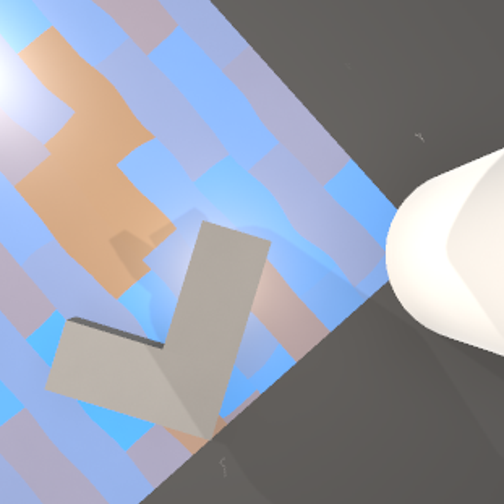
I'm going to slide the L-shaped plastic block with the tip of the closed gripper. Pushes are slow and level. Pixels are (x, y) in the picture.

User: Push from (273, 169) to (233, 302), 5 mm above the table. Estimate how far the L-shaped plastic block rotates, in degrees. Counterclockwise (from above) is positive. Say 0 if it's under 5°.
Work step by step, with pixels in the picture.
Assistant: In the picture, it goes mostly down.
The center of mass is at (174, 340).
The push's line passes right of the center of mass.
Pushing down, right of the center of mass, turns it clockwise.
Answer: -16
